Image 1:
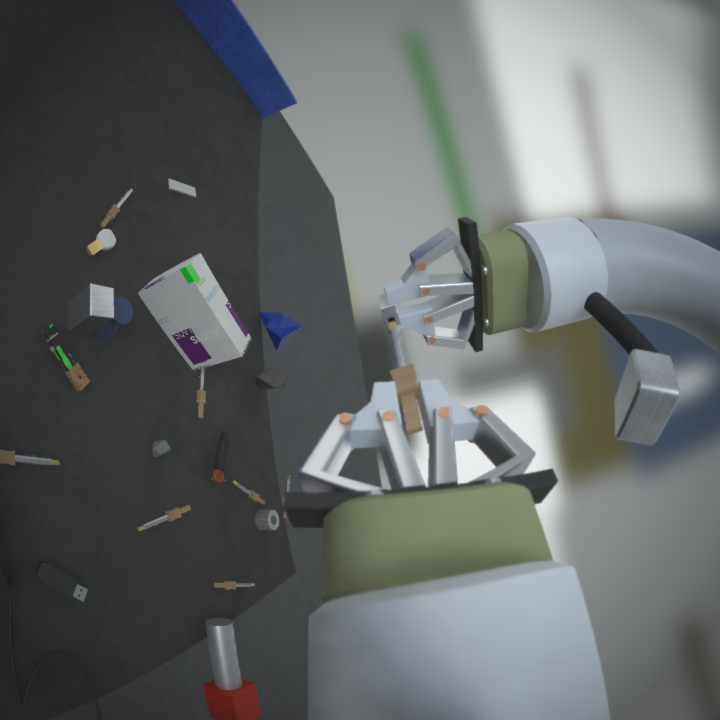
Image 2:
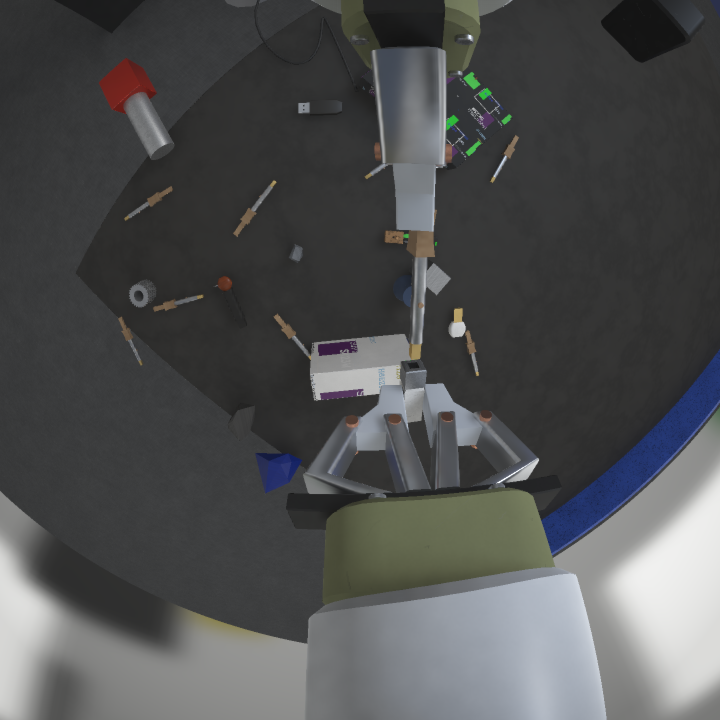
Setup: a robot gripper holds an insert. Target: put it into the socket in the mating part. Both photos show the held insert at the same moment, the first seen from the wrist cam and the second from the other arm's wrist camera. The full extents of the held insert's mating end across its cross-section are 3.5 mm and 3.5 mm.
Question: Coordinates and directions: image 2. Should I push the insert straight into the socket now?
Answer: Yes. It's lined up and straight, so guide it straight in.
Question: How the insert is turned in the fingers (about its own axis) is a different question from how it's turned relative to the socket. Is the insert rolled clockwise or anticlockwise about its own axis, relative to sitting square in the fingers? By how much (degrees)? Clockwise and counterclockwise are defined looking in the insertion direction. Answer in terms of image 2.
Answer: Hard to tell from this view: probably between 4 deg anticlockwise and 41 deg anticlockwise. I'd look again from closer, or from another side.
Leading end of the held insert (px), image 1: (392, 324)
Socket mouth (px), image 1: (391, 320)
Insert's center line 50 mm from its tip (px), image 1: (406, 386)
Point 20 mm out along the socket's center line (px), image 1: (396, 341)
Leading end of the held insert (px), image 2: (414, 357)
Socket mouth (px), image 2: (413, 365)
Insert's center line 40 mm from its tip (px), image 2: (420, 254)
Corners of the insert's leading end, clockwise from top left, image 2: (408, 355), (417, 354), (420, 359), (411, 360)
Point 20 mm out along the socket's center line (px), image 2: (416, 319)
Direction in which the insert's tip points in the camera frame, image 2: [0.03, 0.83, 0.55]
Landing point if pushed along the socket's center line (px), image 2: (413, 365)
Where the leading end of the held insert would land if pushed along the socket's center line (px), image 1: (391, 320)
